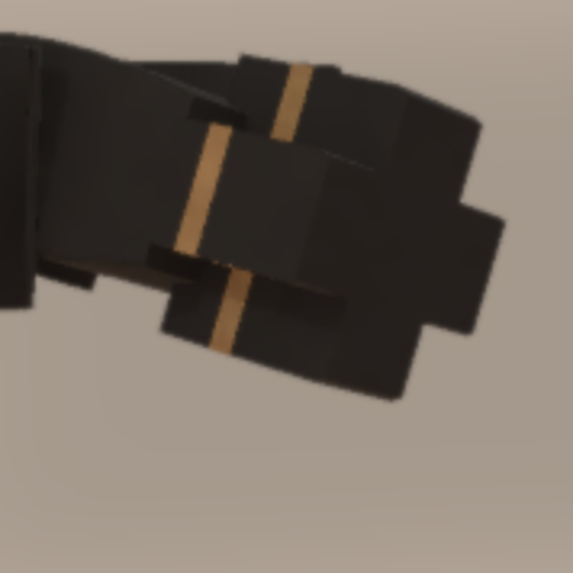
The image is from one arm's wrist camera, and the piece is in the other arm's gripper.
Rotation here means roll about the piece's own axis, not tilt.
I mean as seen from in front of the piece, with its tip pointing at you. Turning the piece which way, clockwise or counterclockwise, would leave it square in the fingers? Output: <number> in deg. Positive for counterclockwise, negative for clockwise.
13
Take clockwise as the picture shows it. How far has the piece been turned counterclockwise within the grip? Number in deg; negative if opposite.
-13
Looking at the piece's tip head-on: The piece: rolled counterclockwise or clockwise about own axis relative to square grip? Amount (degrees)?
13 deg clockwise
